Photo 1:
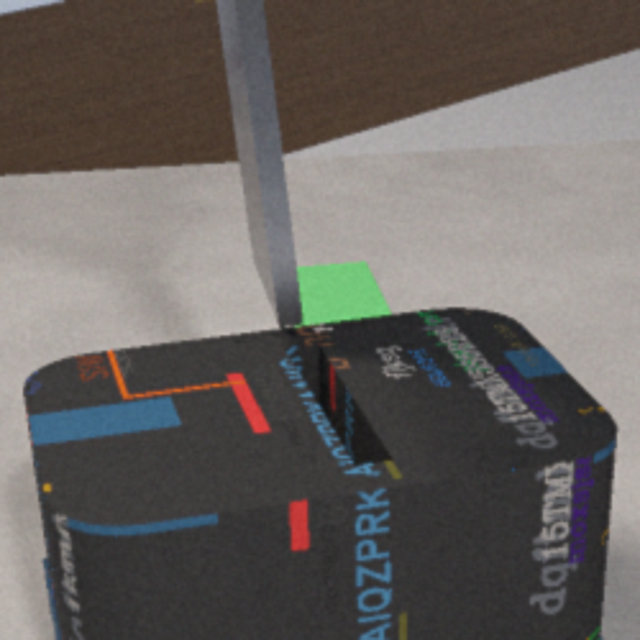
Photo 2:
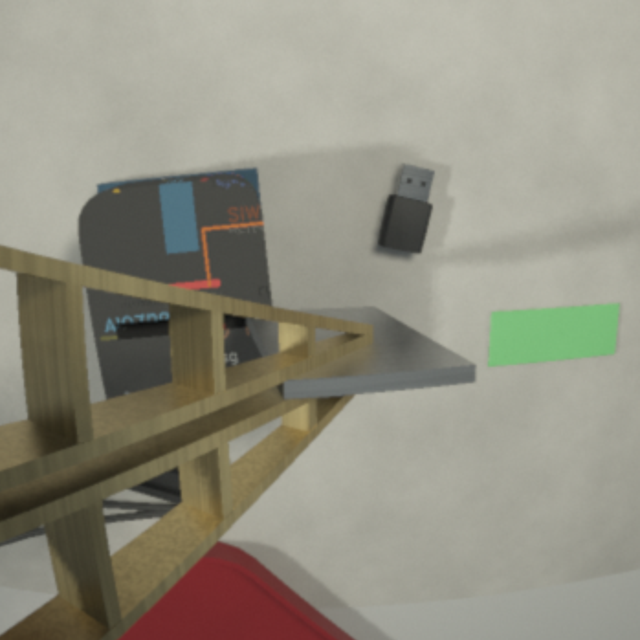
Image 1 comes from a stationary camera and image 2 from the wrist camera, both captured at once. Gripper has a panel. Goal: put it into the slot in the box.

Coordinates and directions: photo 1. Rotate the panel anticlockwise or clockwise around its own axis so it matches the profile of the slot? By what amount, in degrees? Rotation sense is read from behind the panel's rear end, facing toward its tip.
anticlockwise, 6°
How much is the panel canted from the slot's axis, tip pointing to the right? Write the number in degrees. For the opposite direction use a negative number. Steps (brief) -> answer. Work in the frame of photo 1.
Tip at (276, 290)
30 mm back along its center line: (250, 96)
If it were straight, that would be at (268, 98)
The difference has a component of 17.4 px to the left
At about 6.69 px/mm, that's 17.4 / 6.69 = 2.6 mm
Its rear end leans asin(2.6 / 30) = 5° that way, so its tip points to the right
Answer: 5
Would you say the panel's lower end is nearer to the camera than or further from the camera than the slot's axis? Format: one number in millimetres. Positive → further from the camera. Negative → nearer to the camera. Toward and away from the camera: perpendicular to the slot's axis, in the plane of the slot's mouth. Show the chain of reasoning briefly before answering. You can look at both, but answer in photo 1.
Photo 1: tip at (276, 290), slot at (335, 400)
Photo 2: tip at (311, 315), slot at (181, 325)
Let g be the gap along the axis, d the offset away from photo 1's camera, and s the offset to the right in photo 1
s ≈ -8.0 mm
In photo 1 it looks 17.6 mm out along the axis: 0.91 g + 0.42 d + 0.01 s = 17.6
In photo 2 it looks 35.6 mm across the axis (right is positive): 0.98 d + 0.2 s = 35.6
Solving: g = 1.9 mm, d = 38.0 mm
Answer: 38.0
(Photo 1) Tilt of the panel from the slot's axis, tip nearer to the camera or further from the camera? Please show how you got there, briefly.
If it were straight, the panel would be seen about 69° from end-on
It's seen about 74° from end-on
Its rear end leans 74 - 69 = 5° further from the camera, so its tip points nearer to the camera
Answer: nearer
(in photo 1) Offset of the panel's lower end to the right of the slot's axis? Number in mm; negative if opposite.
-8.0
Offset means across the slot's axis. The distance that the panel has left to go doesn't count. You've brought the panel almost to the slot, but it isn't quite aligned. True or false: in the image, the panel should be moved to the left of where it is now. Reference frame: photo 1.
False
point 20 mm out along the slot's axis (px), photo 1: (331, 261)
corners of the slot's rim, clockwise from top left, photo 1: (284, 348), (318, 343), (393, 460), (354, 465)
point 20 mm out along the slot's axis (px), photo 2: (174, 346)
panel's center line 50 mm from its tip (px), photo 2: (353, 355)
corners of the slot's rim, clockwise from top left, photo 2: (114, 323), (246, 310), (248, 327), (117, 340)
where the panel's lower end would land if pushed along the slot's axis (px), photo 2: (310, 313)
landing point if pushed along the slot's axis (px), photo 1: (277, 301)
